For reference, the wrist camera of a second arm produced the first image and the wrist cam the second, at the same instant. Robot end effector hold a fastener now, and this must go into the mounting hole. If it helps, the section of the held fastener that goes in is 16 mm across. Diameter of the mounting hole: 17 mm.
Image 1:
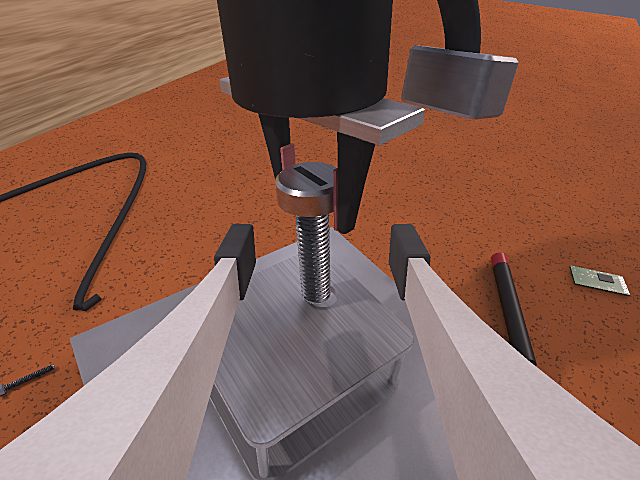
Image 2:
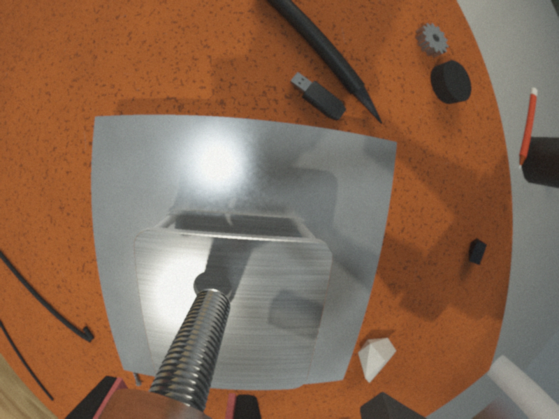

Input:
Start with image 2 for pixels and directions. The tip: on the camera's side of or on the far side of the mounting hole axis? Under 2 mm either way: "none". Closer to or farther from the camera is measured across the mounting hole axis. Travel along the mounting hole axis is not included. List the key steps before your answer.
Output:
Image 2: tip at x=212, y=303, mounting hole at x=212, y=288
Image 1: tip at x=316, y=294, mounting hole at x=322, y=295
Let g be the gap along the axis, d the offset away from image 2's camera, and s the offset to the right in image 2
s ≈ 1.7 mm
In image 2 it looks 6.4 mm out along the axis: 0.5 g + 0.86 d - 0.01 s = 6.4
In image 1 it looks 0.2 mm out along the axis: 0.66 g - 0.35 d - 0.66 s = 0.2
Solving: g = 4.6 mm, d = 4.8 mm
Final answer: Far side
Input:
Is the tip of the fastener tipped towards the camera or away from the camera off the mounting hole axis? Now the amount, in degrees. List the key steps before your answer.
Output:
If it were straight, the fastener would be seen about 34° from end-on
It's seen about 36° from end-on
Its tail end leans 36 - 34 = 2° away from the camera, so its tip points towards the camera
Final answer: 2° towards
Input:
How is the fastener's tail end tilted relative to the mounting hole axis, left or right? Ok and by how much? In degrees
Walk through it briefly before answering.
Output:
Tip at x=212, y=303
50 mm back along its center line: x=177, y=399
If it were straight, that would be at x=195, y=400
The difference has a component of 18.8 px left
At about 3.83 px/mm, that's 18.8 / 3.83 = 4.9 mm
Its tail end leans asin(4.9 / 50) = 6° that way, so its tip points right
Final answer: 6° left
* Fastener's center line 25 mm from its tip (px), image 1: x=314, y=257
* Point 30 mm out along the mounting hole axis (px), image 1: x=325, y=254
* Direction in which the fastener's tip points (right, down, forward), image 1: [0.03, 0.80, 0.59]
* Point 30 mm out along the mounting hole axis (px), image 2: x=202, y=331
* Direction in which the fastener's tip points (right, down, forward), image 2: [-0.02, -0.20, 0.98]
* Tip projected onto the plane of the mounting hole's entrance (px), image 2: x=214, y=298
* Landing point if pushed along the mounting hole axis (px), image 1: x=315, y=299
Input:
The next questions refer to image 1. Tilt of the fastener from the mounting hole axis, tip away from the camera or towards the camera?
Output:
Towards
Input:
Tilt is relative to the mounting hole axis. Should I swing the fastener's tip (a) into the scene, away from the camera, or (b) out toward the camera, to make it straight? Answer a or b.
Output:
a
